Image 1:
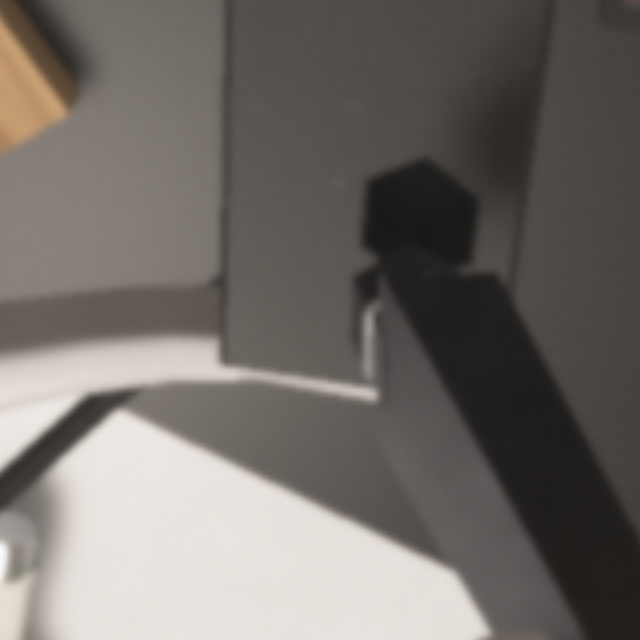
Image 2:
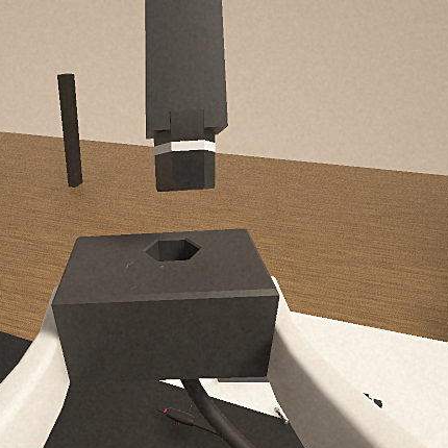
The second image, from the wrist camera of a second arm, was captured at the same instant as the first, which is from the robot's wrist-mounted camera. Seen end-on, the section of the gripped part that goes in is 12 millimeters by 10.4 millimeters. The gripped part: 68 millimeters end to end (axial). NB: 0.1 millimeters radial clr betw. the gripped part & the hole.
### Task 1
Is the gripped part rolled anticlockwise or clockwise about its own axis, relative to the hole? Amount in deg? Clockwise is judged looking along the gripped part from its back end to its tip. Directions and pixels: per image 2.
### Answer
anticlockwise, 3 degrees

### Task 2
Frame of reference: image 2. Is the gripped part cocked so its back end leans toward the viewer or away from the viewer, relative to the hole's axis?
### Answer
away

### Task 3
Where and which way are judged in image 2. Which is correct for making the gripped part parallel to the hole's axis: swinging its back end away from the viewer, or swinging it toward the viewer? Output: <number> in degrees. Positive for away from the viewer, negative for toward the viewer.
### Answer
-19
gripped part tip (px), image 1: (406, 304)
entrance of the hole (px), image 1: (420, 222)
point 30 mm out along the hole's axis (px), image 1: (390, 351)
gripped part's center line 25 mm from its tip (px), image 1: (479, 436)
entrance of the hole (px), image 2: (172, 248)
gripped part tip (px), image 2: (185, 190)
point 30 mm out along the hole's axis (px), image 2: (168, 95)
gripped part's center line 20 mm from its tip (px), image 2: (182, 79)
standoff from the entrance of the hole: 12.9 mm
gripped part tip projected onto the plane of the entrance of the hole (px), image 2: (185, 248)
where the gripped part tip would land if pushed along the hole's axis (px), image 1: (418, 252)

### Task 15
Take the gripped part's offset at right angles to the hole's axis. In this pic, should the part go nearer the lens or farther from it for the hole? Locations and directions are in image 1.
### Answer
Nearer

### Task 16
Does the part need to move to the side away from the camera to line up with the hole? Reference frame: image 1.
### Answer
No

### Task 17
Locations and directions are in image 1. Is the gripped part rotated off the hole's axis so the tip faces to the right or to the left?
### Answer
left

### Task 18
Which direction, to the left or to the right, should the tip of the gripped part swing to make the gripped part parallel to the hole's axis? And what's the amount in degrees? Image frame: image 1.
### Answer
right, 19 degrees
